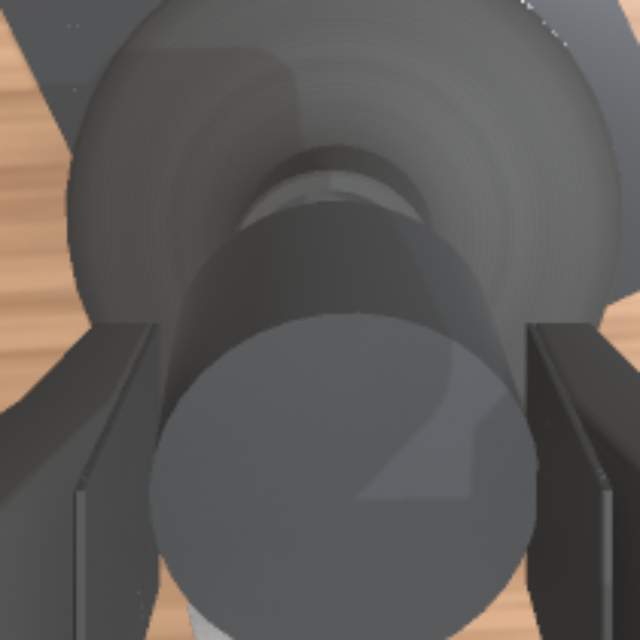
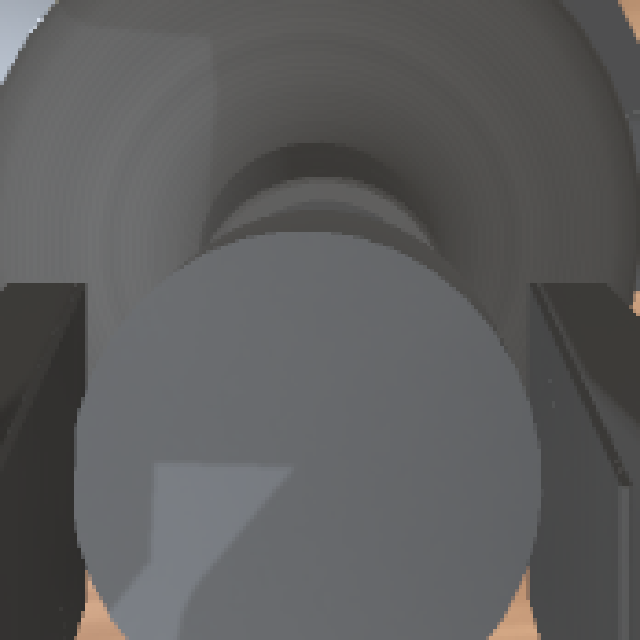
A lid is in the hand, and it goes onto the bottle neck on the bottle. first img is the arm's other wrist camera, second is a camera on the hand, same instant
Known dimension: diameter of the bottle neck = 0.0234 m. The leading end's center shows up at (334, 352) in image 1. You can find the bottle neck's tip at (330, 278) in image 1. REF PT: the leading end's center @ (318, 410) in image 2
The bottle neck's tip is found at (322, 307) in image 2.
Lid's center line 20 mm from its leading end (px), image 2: (305, 467)
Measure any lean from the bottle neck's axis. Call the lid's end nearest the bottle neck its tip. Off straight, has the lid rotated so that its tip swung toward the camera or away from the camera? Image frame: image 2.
Away from the camera
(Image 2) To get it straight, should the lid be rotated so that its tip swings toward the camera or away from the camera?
Toward the camera
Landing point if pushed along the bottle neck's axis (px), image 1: (344, 276)
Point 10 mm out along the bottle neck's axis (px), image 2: (328, 342)
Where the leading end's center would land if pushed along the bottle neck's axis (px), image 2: (305, 309)
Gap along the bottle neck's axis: 25.5 mm
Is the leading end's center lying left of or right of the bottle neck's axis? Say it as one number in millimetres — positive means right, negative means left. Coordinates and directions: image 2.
-1.5
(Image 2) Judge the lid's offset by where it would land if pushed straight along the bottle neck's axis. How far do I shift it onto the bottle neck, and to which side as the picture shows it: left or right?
1.5 mm to the right
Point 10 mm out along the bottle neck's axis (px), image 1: (326, 304)
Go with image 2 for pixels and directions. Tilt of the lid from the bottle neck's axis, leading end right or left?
Right
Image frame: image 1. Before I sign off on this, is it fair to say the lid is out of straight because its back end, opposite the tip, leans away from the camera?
Yes
